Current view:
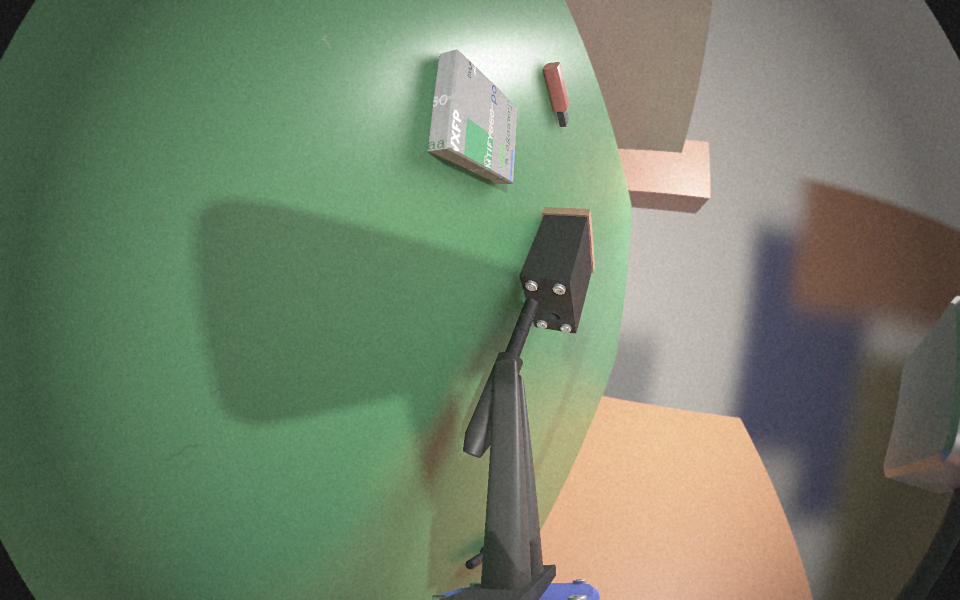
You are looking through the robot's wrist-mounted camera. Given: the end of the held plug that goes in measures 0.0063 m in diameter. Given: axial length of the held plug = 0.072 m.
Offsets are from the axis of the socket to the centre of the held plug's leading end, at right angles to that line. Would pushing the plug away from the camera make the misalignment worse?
No
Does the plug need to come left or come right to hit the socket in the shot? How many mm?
Right, 12 mm
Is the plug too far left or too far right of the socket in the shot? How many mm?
Left, 12 mm
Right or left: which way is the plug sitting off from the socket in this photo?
left
